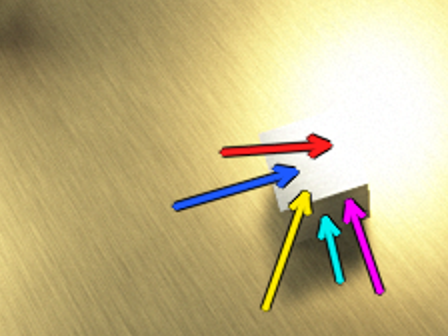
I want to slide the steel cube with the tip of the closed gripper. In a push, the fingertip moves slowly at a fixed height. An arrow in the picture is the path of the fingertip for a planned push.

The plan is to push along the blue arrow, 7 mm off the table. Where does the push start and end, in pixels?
From (176, 206) to (293, 171)

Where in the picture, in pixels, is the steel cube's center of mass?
(316, 177)

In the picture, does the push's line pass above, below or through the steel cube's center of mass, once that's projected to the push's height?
Above it

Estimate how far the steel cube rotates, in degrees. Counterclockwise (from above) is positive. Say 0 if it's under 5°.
-37
